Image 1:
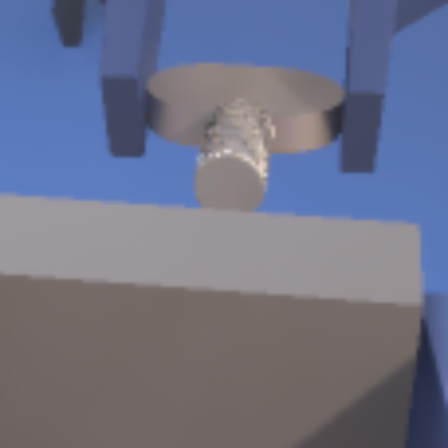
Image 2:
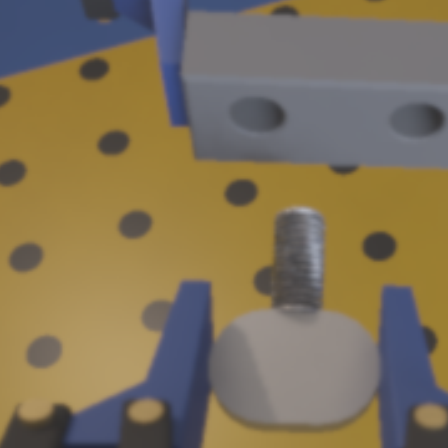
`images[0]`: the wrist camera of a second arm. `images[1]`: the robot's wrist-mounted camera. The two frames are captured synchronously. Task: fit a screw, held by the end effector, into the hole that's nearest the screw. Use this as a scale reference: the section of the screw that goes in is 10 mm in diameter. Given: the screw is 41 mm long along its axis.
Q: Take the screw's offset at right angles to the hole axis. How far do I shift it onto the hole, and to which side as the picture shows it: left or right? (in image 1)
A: 9.3 mm to the right
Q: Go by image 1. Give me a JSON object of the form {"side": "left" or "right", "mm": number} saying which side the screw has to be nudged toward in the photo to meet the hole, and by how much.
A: {"side": "right", "mm": 9.3}
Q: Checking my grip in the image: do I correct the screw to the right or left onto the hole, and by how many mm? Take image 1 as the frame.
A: Right, 9.3 mm
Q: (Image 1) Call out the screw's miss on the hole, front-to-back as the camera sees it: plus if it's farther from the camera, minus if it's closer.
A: +1.0 mm
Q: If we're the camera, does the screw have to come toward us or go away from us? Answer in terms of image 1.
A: toward us
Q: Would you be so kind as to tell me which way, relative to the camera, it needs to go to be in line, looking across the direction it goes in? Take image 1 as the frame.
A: Toward the camera
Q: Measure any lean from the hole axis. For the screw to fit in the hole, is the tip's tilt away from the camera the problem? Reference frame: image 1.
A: No
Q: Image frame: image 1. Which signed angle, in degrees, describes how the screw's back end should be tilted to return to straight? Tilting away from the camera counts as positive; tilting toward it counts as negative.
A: -5.9°
